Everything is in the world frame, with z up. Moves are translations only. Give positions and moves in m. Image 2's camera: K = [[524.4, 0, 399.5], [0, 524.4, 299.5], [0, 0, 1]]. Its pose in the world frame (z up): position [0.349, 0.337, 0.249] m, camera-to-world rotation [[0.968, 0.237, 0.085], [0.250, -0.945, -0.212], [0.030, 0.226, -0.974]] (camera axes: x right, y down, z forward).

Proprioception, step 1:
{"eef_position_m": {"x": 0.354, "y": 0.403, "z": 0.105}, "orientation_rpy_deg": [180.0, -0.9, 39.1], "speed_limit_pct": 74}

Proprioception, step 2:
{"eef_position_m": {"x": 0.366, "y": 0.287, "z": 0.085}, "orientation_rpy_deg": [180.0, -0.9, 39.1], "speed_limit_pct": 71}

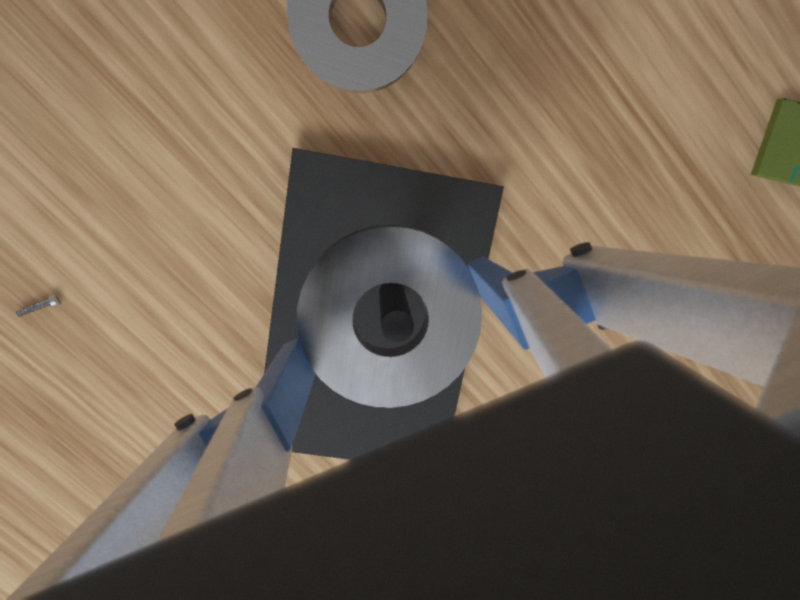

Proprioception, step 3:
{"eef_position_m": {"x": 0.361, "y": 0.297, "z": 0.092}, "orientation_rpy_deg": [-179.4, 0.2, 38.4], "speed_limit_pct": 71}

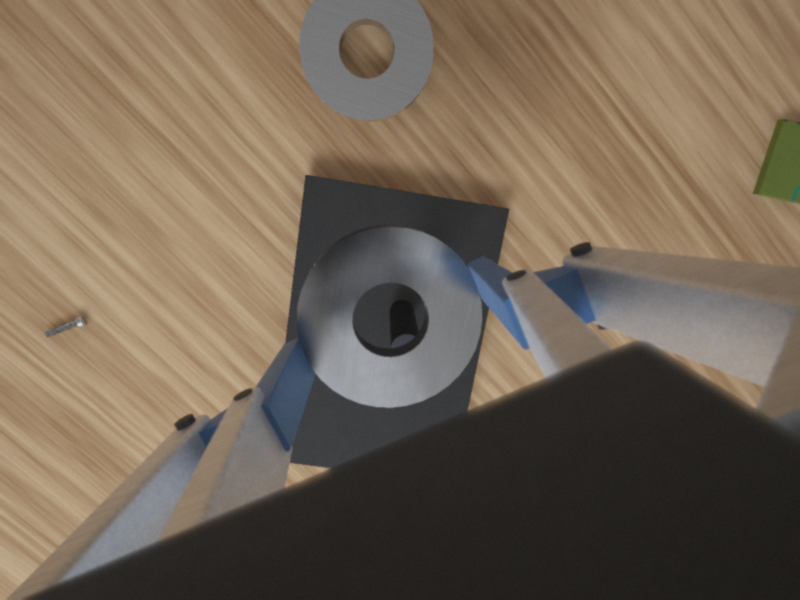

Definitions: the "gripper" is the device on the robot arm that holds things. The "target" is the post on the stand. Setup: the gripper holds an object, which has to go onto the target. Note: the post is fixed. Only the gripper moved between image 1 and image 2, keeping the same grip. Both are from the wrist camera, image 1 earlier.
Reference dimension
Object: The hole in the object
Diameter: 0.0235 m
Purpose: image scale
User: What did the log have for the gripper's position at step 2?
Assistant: {"x": 0.366, "y": 0.287, "z": 0.085}

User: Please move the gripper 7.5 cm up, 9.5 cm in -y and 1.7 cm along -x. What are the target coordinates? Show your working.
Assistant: Now at {"x": 0.361, "y": 0.297, "z": 0.092}
Move by {"x": -0.017, "y": -0.095, "z": 0.075}
x: 0.361 - 0.017 = 0.344
y: 0.297 - 0.095 = 0.202
z: 0.092 + 0.075 = 0.167
Answer: {"x": 0.344, "y": 0.202, "z": 0.167}
